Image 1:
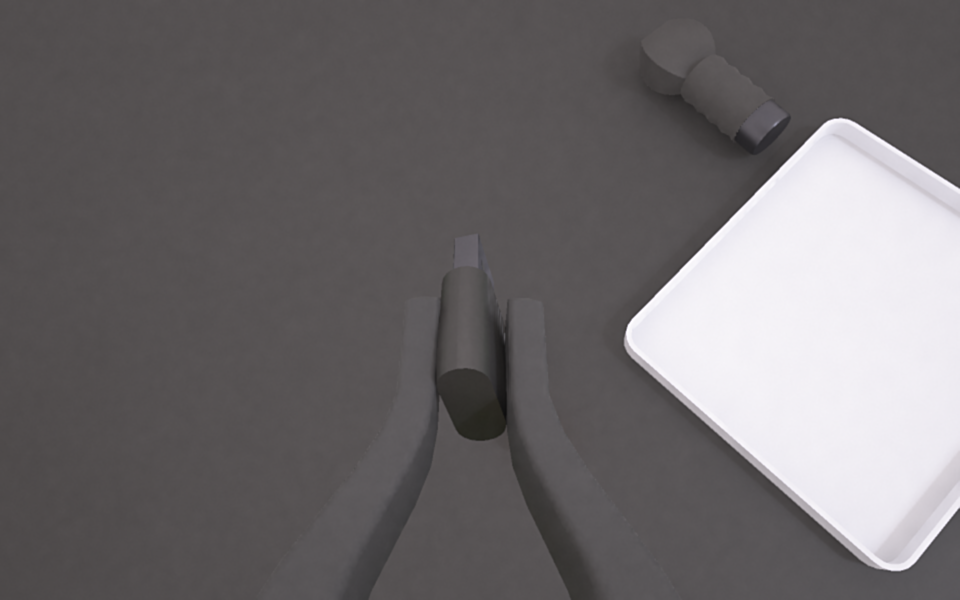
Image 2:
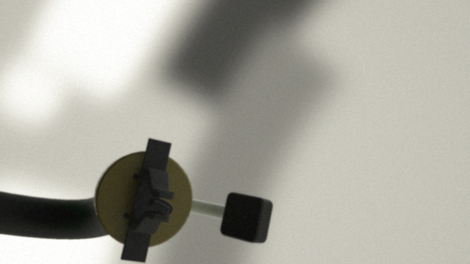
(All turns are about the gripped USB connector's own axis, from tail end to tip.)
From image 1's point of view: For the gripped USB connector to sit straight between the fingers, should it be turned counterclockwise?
no
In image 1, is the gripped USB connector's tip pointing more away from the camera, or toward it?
away
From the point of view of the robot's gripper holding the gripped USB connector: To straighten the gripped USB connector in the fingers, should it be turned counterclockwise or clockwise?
clockwise
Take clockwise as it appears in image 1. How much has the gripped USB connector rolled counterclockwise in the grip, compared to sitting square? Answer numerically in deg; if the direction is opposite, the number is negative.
15.4
